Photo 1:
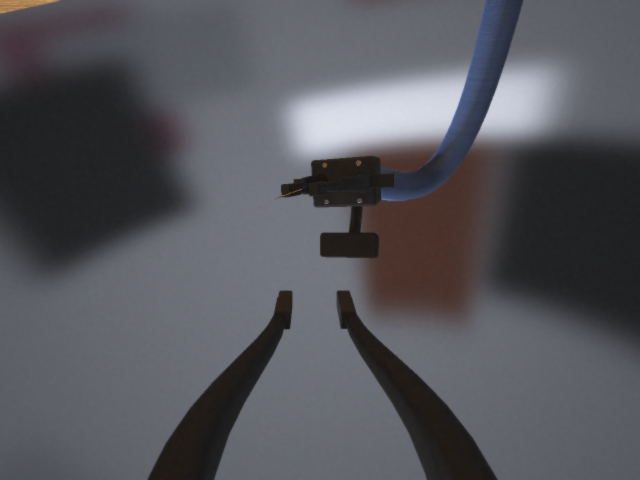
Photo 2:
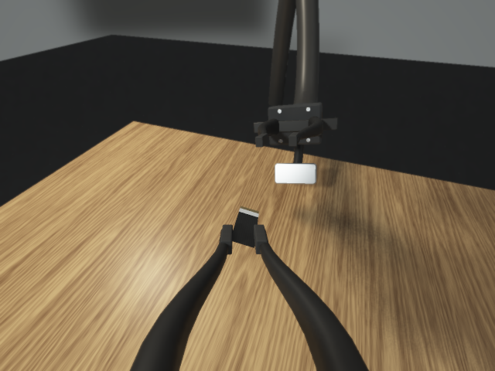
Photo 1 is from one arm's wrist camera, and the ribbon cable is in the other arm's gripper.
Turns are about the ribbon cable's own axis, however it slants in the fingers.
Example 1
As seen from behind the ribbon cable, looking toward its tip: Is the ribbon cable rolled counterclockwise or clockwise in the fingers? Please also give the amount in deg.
15 deg clockwise
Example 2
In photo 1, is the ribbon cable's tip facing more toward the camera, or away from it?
toward
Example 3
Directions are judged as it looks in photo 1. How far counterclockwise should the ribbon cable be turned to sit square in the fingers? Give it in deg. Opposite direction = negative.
-15
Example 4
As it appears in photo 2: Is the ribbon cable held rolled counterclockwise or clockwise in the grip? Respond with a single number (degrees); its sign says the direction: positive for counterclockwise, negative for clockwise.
-15
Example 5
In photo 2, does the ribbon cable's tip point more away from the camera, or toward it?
away
